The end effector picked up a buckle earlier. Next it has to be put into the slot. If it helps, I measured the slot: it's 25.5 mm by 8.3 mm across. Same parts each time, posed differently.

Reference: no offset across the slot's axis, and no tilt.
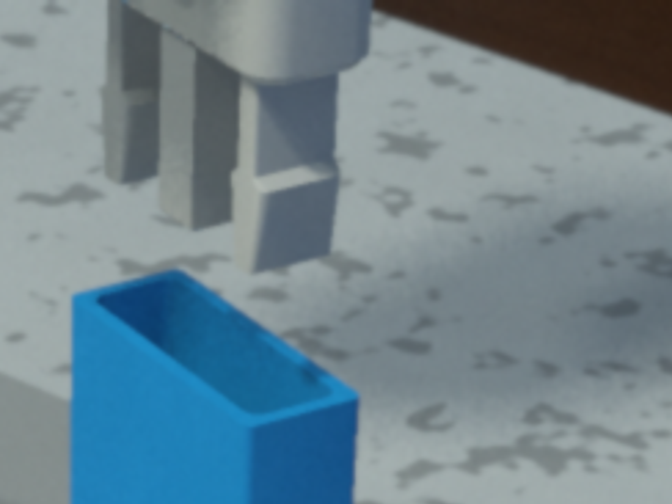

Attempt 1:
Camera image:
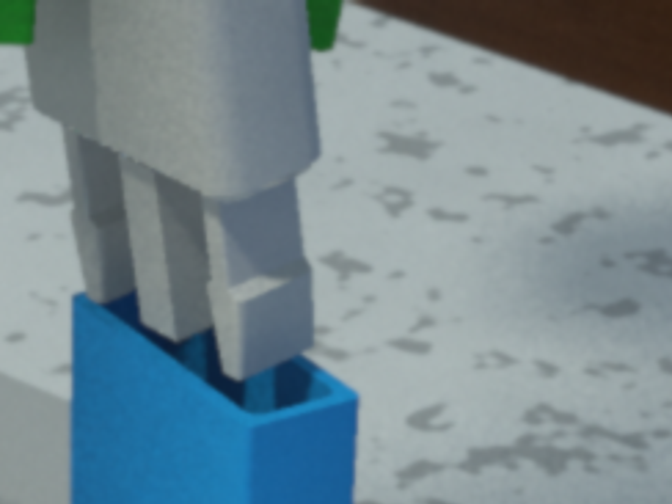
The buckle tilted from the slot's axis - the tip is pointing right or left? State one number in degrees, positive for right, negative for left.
+8

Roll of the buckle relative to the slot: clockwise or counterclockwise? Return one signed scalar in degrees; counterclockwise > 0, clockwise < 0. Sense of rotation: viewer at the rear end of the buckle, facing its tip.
+3

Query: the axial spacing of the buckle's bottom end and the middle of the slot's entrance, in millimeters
1.3 mm

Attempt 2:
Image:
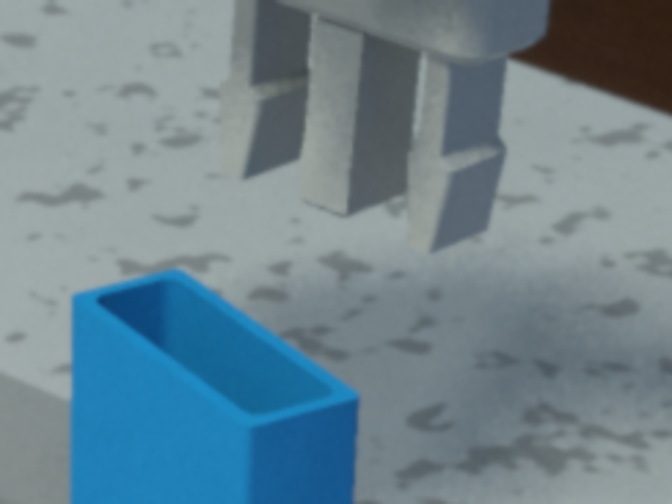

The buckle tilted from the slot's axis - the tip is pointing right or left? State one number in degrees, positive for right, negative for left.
-2

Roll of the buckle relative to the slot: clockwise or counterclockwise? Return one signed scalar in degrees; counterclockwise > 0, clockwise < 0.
+16

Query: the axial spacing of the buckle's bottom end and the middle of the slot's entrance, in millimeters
9.9 mm

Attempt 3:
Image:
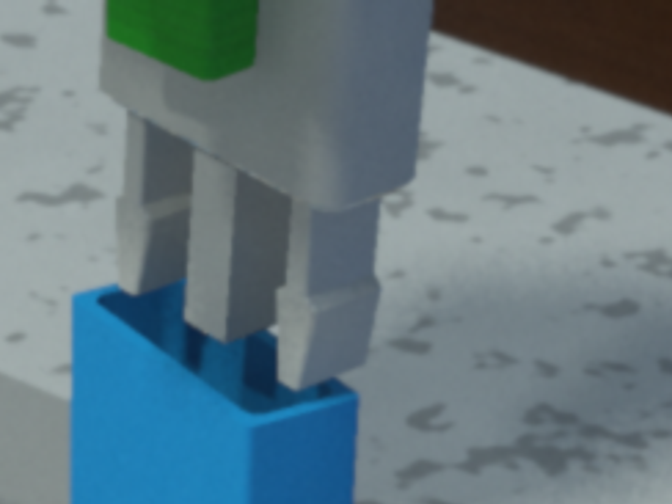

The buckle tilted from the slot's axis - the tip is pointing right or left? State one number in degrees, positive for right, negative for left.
-2

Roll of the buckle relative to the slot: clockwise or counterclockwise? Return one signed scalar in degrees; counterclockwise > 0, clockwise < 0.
+9

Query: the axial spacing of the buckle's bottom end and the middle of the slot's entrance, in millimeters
2.1 mm

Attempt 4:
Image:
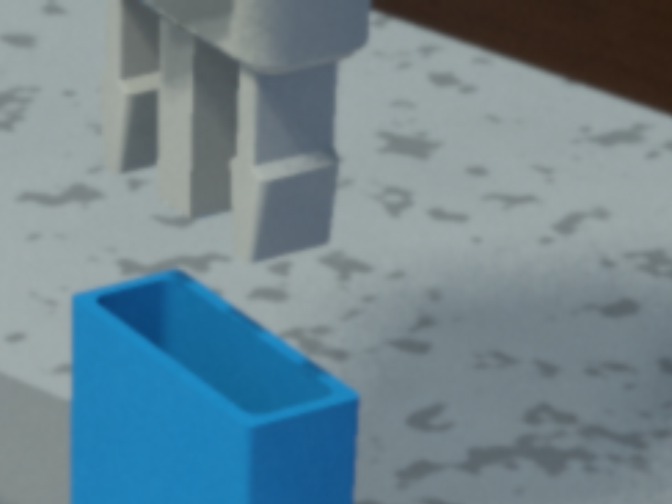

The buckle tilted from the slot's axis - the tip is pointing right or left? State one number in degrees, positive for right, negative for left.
0

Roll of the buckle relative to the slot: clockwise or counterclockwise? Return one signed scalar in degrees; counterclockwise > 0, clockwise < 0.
0

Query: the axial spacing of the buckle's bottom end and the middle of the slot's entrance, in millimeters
12.5 mm

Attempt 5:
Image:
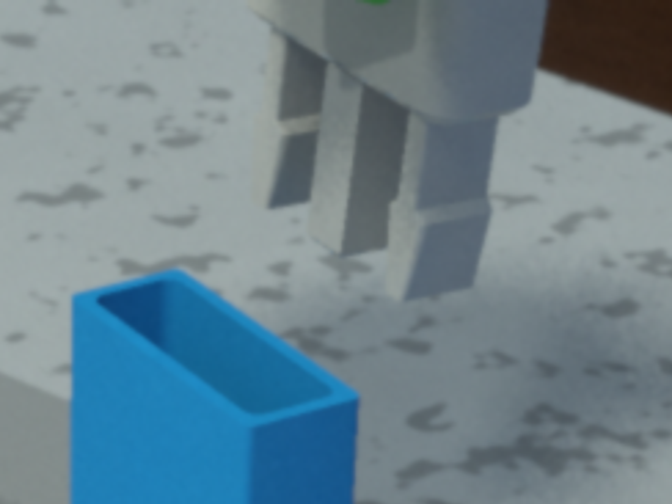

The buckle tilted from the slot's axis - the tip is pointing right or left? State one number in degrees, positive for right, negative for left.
-4

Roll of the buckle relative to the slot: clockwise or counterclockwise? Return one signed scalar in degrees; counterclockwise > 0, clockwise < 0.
+1

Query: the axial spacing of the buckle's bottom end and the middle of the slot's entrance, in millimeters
2.6 mm

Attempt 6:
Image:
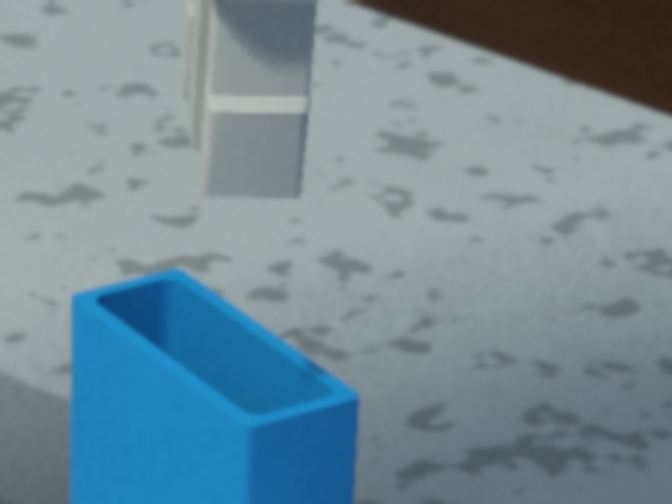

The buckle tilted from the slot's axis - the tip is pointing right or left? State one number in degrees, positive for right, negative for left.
-2

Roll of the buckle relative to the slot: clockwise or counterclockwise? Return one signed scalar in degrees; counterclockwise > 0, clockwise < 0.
-27

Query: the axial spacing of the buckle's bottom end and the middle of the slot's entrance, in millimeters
19.1 mm
